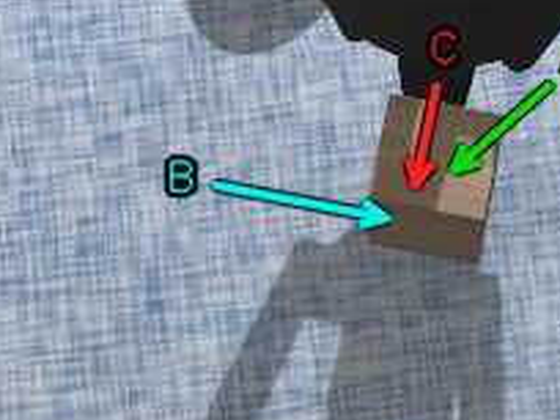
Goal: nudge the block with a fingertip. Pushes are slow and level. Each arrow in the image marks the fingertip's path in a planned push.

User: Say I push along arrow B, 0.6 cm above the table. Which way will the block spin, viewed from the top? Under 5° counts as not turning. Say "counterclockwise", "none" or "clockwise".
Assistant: counterclockwise

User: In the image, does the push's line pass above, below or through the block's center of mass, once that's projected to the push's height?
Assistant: Below it

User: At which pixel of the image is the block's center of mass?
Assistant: (434, 180)

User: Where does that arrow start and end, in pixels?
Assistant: From (216, 185) to (385, 218)
